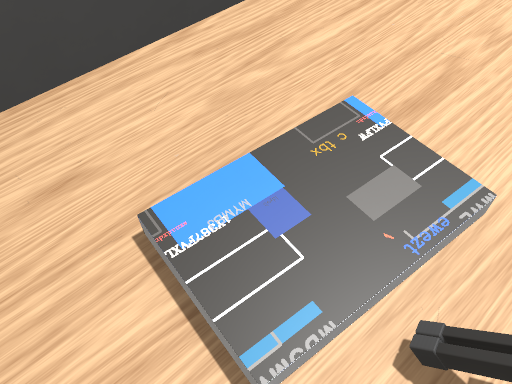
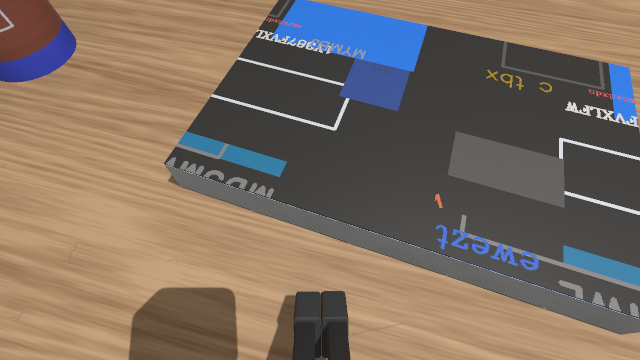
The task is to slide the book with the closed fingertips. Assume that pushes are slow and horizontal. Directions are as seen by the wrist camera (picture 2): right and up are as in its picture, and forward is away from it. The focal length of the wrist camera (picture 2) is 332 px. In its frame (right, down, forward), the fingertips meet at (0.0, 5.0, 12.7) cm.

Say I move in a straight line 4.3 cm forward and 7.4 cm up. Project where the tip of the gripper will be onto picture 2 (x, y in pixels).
(320, 133)

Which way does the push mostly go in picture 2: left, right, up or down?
up

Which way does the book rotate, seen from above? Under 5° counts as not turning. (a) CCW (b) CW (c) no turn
b

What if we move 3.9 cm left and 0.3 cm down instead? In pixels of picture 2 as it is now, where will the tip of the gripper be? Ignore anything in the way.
(219, 316)

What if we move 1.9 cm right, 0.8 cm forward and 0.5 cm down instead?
(366, 314)

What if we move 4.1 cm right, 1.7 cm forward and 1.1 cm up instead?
(416, 269)
